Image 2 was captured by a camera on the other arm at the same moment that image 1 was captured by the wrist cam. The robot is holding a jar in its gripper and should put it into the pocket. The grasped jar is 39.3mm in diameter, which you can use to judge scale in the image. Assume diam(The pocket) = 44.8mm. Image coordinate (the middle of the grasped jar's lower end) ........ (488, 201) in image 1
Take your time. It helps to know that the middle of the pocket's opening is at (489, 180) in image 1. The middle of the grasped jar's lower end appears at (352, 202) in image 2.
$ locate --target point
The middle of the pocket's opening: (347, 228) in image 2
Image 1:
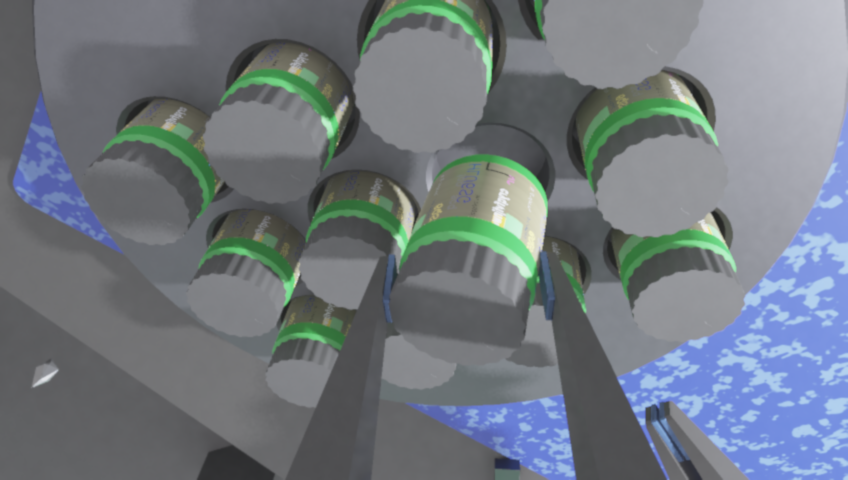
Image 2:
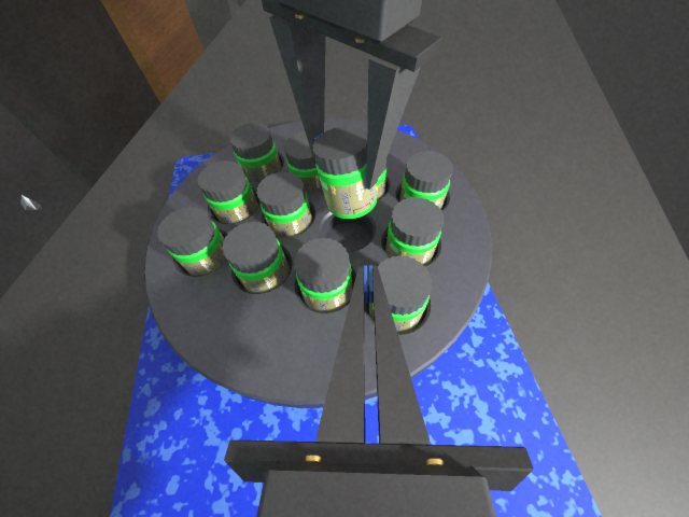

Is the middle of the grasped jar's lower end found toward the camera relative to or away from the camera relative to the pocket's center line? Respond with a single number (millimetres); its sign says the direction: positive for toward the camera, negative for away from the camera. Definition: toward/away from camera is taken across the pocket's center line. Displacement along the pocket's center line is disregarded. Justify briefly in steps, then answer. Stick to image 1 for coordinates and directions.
Image 1: leading end at (488, 201), pocket at (489, 180)
Image 2: leading end at (352, 202), pocket at (347, 228)
Let g be the gap along the axis, d the offset away from image 1's camera, and s the offset to the right in image 1
s ≈ -0.4 mm
In image 1 it looks 7.0 mm out along the axis: 0.56 g + 0.83 d = 7.0
In image 2 it looks 20.2 mm out along the axis: 0.61 g - 0.59 d - 0.52 s = 20.2
Solving: g = 24.8 mm, d = -8.3 mm
=> 8.3
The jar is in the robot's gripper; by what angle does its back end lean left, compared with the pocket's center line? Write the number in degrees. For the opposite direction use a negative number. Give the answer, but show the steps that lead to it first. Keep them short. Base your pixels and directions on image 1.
Leading end at (488, 201)
50 mm back along its center line: (457, 311)
If it were straight, that would be at (485, 312)
The difference has a component of 27.5 px left
At about 3.74 px/mm, that's 27.5 / 3.74 = 7.4 mm
Its back end leans asin(7.4 / 50) = 9° that way, so its leading end points right
=> 9
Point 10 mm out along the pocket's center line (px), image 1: (489, 195)
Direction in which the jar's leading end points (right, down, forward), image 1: [0.25, -0.65, 0.72]
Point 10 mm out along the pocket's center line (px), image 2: (346, 221)
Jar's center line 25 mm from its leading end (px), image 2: (347, 177)
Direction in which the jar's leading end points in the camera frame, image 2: [0.17, 0.59, 0.79]
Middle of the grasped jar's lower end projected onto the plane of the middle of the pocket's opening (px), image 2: (352, 222)
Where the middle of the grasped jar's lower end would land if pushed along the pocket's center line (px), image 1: (489, 161)
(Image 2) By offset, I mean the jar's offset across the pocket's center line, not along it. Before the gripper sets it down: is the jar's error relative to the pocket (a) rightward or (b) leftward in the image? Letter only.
a
